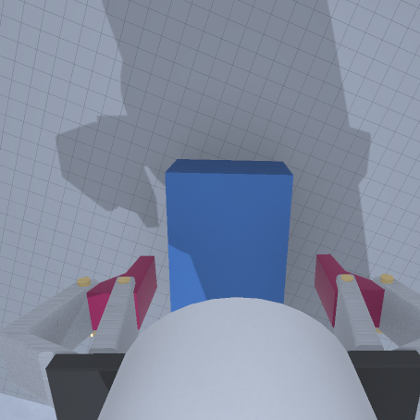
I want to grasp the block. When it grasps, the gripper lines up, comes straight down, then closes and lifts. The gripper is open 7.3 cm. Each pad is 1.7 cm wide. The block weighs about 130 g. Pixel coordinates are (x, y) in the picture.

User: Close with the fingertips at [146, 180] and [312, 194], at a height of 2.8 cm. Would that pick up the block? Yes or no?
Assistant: Yes
